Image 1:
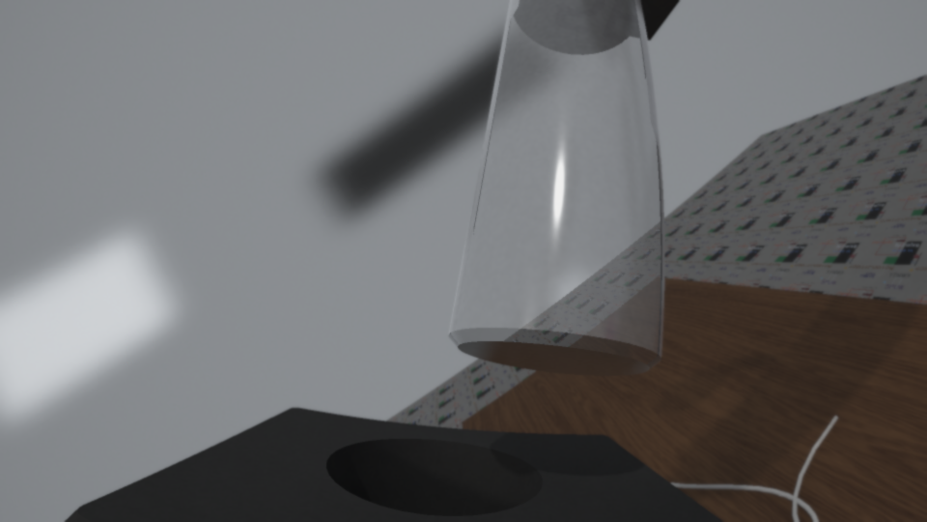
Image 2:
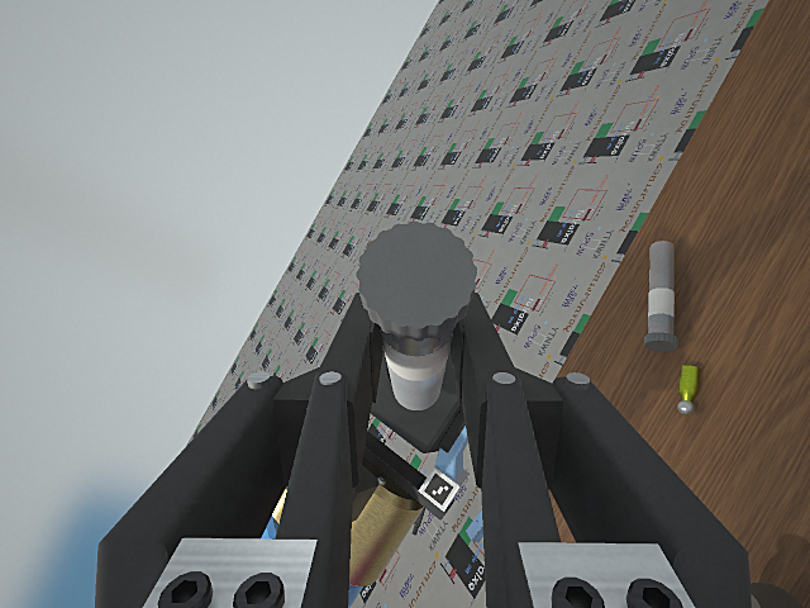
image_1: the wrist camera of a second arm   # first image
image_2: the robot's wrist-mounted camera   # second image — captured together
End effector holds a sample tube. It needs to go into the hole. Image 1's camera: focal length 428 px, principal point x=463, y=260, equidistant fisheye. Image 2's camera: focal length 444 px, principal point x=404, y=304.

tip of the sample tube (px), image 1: x=553, y=362
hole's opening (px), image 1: x=434, y=469
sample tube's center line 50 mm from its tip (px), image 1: x=575, y=46
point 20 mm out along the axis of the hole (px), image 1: x=448, y=316
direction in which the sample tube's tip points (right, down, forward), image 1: [-0.17, 0.93, -0.33]
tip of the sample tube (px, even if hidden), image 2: x=416, y=387
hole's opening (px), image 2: x=411, y=367
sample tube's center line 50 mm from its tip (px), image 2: x=416, y=358
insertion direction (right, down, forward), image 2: [0.21, 0.29, 0.93]
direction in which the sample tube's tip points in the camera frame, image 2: [0.02, 0.40, 0.92]
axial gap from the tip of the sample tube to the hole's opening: 16 mm
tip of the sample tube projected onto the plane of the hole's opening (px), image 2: x=422, y=390
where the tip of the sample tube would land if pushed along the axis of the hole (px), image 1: x=537, y=494
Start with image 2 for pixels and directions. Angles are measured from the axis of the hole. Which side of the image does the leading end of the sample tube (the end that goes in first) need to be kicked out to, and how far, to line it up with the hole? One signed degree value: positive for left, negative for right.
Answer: -11°
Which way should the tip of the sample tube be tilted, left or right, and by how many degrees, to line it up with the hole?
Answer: Right, 11 degrees
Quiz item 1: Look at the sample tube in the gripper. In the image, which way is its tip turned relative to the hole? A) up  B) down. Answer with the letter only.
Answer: B
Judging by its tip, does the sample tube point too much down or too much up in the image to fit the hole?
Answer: down
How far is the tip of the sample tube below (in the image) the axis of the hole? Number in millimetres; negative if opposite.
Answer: 13
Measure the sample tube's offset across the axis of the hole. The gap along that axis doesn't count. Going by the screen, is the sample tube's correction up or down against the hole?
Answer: The correction is up on the screen.
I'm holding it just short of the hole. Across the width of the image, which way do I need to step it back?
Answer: To the left.
